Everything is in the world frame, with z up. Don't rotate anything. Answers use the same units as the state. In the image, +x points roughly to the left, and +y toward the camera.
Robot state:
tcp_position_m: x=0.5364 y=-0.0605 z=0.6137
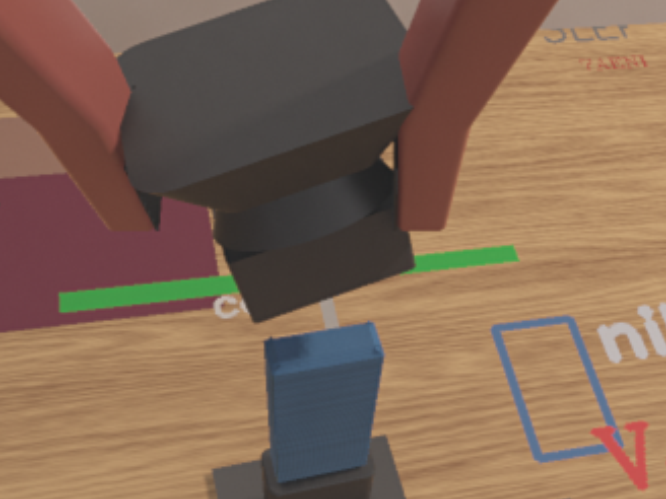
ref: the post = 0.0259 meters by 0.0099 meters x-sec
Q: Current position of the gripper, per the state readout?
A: x=0.5364 y=-0.0605 z=0.6137
